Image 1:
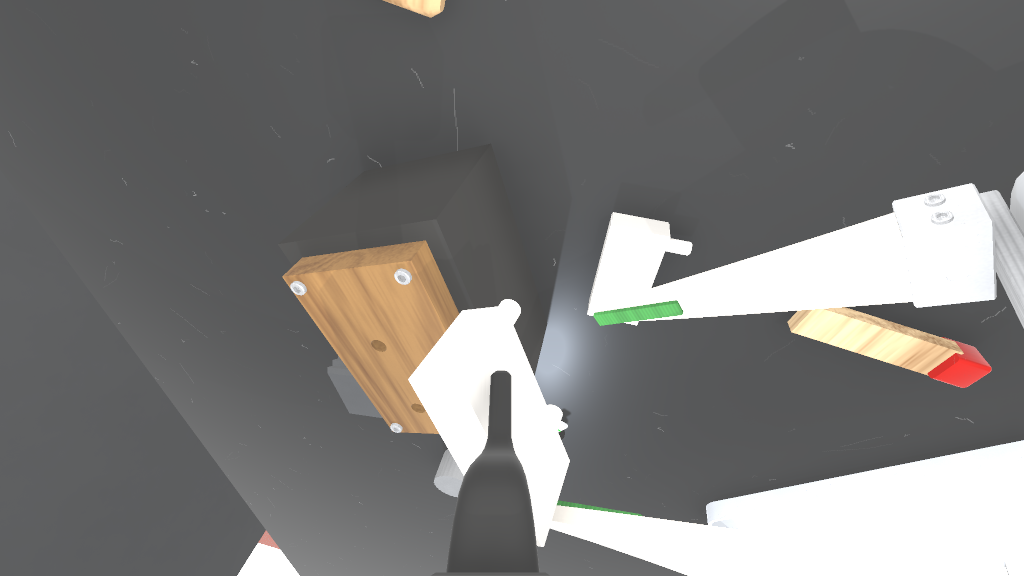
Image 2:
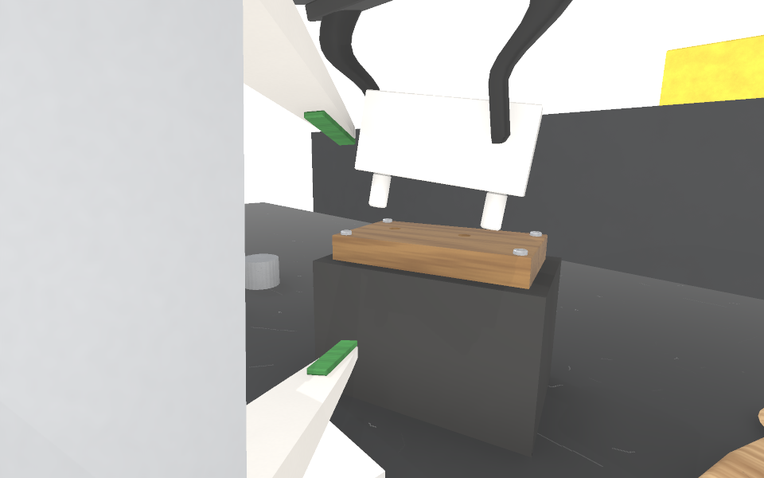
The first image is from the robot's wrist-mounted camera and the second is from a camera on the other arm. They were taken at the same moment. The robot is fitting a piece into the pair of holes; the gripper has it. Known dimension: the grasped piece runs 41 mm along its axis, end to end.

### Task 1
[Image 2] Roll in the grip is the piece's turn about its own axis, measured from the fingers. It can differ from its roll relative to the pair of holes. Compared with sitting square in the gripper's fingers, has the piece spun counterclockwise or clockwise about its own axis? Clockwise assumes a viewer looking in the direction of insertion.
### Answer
counterclockwise
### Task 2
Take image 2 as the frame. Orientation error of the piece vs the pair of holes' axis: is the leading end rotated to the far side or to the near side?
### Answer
near side
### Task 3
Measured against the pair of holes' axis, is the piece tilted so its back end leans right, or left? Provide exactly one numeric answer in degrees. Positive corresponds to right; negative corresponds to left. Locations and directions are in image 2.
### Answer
8
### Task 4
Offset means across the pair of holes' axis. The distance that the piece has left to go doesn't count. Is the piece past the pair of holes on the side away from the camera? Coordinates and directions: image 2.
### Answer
No
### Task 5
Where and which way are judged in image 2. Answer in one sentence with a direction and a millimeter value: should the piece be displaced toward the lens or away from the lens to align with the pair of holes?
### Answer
It should be displaced 81.8 mm away from the lens.
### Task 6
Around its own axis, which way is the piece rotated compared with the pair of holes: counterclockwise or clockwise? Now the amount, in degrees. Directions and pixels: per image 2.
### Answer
6° counterclockwise
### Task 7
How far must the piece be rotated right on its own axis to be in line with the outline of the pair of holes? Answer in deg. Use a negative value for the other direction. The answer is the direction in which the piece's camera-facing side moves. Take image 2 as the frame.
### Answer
-6
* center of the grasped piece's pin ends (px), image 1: (533, 362)
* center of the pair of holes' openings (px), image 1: (399, 379)
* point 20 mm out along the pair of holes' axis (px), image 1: (379, 415)
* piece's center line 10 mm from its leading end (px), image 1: (523, 384)
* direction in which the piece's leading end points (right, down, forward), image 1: [0.35, -0.52, 0.78]
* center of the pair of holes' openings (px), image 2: (428, 231)
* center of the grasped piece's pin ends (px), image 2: (430, 217)
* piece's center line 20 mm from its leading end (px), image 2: (440, 161)
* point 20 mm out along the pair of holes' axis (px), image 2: (429, 196)
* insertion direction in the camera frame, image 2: [-0.01, 0.98, 0.20]
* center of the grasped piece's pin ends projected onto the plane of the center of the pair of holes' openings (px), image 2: (429, 272)
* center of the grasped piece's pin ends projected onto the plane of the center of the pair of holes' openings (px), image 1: (544, 319)
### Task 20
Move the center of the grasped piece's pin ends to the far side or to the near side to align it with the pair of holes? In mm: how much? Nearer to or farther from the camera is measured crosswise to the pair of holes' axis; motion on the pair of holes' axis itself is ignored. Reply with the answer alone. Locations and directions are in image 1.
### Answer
69.3 mm to the far side
